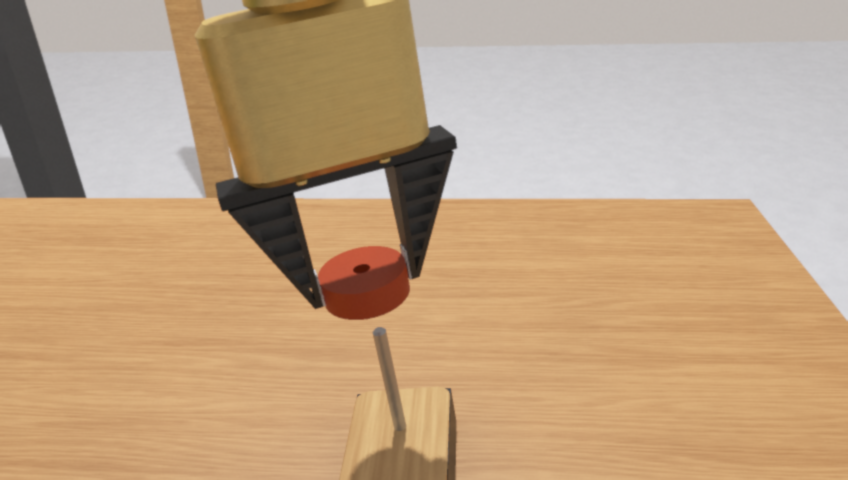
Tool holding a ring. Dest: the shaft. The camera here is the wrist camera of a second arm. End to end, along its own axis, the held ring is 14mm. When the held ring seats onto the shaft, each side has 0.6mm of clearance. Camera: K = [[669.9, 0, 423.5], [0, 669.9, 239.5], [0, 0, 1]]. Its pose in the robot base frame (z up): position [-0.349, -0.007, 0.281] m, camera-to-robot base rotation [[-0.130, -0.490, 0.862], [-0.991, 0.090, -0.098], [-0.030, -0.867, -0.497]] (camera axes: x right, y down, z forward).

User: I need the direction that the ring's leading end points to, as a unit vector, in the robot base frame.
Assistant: [-0.02, -0.11, -0.99]
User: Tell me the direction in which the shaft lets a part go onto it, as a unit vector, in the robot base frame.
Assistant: [-0.02, -0.11, -0.99]
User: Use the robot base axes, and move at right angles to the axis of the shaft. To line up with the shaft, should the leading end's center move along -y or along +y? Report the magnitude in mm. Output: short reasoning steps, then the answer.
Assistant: Move right ≈ 1.6 mm, along [0.06, -0.99, 0.11]
Move farther from the camera ≈ -0.6 mm, along [1.00, 0.06, -0.03]
y: 1.6 × -0.99 + -0.6 × 0.06 = -1.6 mm
Final answer: -y, 1.6 mm
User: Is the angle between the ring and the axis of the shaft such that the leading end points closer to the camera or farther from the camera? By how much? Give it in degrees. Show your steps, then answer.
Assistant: Leading end at (367, 294)
10 mm back along its center line: (363, 276)
If it were straight, that would be at (363, 276)
The difference has a component of 0.0 px farther from the camera
At about 1.15 px/mm, that's 0.0 / 1.15 = 0.0 mm
Its back end leans asin(0.0 / 10) = 0° that way
Final answer: 0°
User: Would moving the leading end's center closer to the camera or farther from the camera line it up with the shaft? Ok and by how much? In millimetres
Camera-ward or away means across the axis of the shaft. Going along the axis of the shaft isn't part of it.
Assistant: Closer, 0.6 mm
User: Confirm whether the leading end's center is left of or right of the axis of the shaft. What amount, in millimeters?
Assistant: Left, 1.6 mm
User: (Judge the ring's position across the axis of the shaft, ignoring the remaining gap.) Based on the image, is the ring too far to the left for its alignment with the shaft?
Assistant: Yes
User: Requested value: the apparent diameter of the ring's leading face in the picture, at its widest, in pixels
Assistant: 87 px
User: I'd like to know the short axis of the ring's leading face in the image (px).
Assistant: 47 px
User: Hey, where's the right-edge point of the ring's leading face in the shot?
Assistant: (409, 284)
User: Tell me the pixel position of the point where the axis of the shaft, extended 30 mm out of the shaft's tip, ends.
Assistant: (367, 276)
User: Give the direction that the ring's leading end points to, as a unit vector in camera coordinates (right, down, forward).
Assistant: [0.14, 0.86, 0.49]
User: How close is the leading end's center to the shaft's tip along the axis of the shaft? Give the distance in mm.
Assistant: 20.2 mm
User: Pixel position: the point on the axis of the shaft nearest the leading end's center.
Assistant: (370, 294)
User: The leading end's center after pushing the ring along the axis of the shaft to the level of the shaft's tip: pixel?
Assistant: (375, 329)
